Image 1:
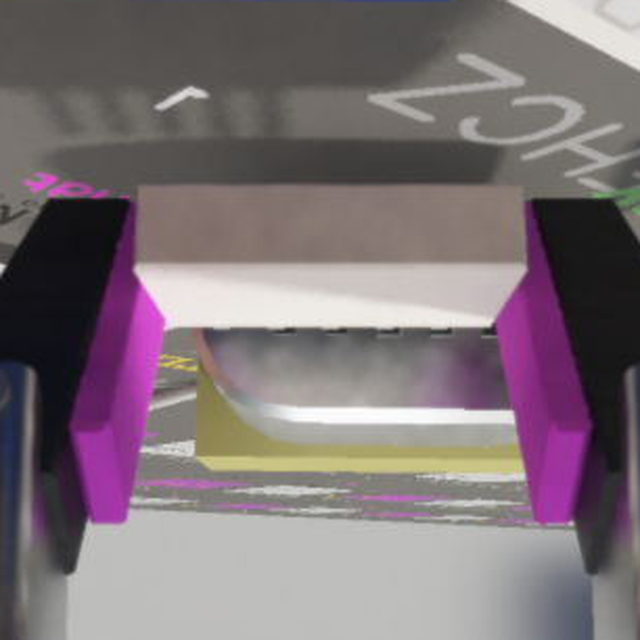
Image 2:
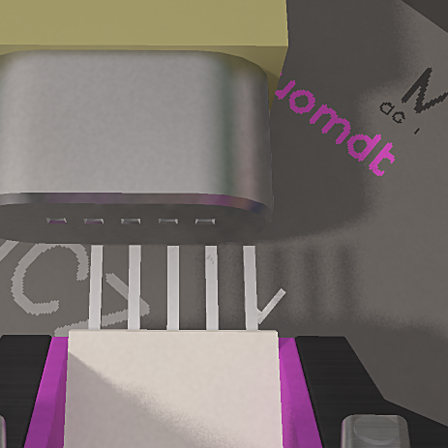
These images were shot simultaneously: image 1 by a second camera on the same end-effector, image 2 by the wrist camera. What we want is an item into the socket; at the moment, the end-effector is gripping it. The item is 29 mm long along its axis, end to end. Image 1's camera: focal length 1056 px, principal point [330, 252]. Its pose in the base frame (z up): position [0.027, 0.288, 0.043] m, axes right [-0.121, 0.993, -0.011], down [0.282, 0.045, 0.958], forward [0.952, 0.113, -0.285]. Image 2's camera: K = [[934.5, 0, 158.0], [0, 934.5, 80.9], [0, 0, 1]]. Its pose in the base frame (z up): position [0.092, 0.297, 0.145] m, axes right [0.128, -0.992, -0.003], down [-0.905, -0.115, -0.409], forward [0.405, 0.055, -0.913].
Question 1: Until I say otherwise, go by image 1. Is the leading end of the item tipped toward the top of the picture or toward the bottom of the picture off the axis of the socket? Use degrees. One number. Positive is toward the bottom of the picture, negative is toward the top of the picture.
0
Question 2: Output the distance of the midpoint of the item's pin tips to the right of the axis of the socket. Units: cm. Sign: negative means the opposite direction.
-0.58
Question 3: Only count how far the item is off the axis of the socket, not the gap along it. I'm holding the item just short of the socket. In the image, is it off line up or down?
down
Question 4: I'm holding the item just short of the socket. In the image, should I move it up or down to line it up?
up
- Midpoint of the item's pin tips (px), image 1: [330, 321]
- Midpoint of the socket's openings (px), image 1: [389, 323]
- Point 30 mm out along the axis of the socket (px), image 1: [412, 230]
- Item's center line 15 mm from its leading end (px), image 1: [330, 280]
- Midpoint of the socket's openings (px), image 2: [130, 221]
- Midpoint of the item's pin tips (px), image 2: [173, 247]
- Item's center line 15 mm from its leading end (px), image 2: [173, 362]
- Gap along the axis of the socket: 0.37 cm
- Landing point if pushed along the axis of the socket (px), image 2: [173, 220]
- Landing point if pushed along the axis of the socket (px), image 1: [330, 329]
